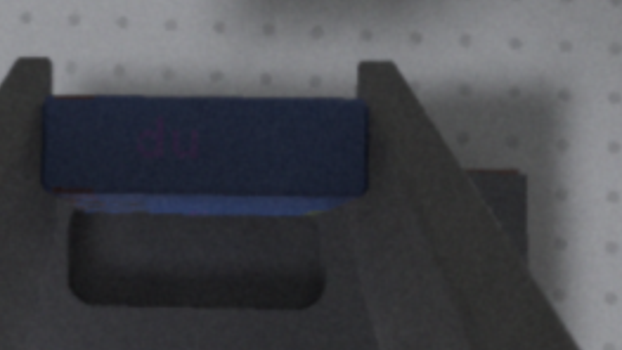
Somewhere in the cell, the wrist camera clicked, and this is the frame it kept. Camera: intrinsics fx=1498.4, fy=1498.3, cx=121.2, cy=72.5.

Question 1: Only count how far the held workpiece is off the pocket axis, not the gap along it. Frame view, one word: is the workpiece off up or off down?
up
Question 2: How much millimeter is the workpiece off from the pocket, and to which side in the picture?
0.8 mm to the right
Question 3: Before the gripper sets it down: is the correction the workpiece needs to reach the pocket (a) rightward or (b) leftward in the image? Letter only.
b
